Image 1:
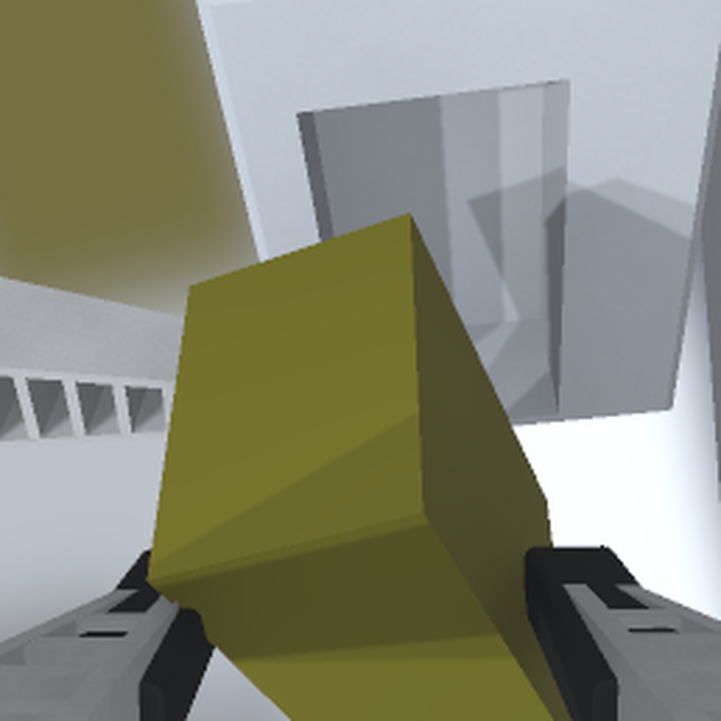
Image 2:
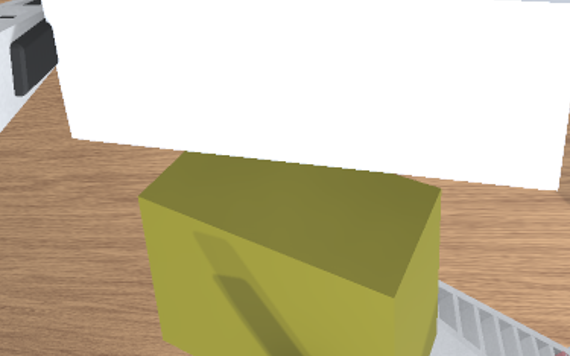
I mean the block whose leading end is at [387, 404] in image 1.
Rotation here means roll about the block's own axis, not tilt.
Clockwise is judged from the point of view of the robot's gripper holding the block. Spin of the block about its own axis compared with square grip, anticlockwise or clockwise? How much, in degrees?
22° anticlockwise
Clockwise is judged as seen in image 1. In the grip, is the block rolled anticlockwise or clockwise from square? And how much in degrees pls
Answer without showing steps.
22° anticlockwise
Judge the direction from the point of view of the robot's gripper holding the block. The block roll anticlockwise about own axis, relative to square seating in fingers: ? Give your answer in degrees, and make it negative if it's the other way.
+22
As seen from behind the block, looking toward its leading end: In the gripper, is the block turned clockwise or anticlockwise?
Anticlockwise
